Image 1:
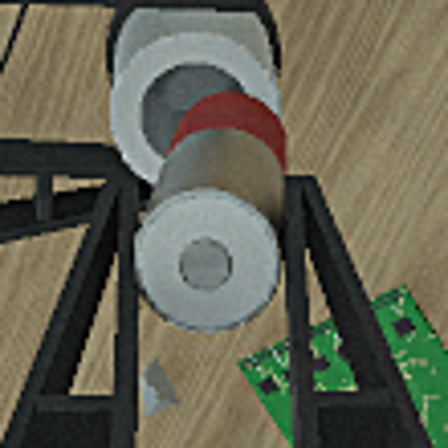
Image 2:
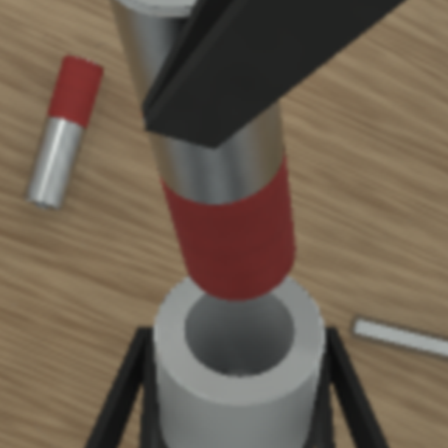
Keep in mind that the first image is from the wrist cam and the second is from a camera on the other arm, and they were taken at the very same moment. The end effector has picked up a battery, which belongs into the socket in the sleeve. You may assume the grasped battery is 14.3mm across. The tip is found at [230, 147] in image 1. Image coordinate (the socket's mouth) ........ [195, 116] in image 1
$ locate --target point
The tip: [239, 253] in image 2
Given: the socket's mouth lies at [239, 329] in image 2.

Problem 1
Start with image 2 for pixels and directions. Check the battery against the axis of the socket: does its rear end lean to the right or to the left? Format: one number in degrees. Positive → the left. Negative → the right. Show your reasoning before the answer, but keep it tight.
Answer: Tip at [239, 253]
20 mm back along its center line: [221, 158]
If it were straight, that would be at [245, 145]
The difference has a component of 22.9 px to the left
At about 9.03 px/mm, that's 22.9 / 9.03 = 2.5 mm
Its rear end leans asin(2.5 / 20) = 7° that way, so its tip points to the right
=> 7

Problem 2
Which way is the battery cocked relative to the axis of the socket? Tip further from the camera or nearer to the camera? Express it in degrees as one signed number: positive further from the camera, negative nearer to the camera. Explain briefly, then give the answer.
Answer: If it were straight, the battery would be seen about 37° from end-on
It's seen about 32° from end-on
Its rear end leans 37 - 32 = 5° nearer to the camera, so its tip points further from the camera
=> 5

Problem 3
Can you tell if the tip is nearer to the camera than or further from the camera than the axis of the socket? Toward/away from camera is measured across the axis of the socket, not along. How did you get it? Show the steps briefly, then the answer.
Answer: Image 2: tip at [239, 253], socket at [239, 329]
Image 1: tip at [230, 147], socket at [195, 116]
Let g be the gap along the axis, d the offset away from image 2's camera, and s the offset to the right in image 2
s ≈ -0.5 mm
In image 2 it looks 9.6 mm out along the axis: 0.54 g + 0.84 d = 9.6
In image 1 it looks 4.2 mm across the axis (right is positive): 0.99 d - 0.17 s = 4.2
Solving: g = 11.3 mm, d = 4.2 mm
=> Further

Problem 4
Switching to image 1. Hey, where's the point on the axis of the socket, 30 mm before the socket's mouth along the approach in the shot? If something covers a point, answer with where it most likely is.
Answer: [198, 204]

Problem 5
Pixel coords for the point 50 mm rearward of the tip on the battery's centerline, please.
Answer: [206, 263]

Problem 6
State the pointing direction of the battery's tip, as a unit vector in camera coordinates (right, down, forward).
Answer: [0.05, -0.25, 0.97]

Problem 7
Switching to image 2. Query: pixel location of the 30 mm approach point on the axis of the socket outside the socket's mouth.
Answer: [247, 181]

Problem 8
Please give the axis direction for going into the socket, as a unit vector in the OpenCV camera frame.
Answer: [-0.03, 0.54, 0.84]

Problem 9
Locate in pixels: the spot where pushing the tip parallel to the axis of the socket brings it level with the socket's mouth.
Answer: [237, 303]

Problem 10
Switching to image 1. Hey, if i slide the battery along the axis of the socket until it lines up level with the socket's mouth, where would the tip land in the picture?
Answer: [227, 116]

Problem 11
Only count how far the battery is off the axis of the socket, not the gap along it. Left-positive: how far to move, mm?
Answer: 4.2 mm

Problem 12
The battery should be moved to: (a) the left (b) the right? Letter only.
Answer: a
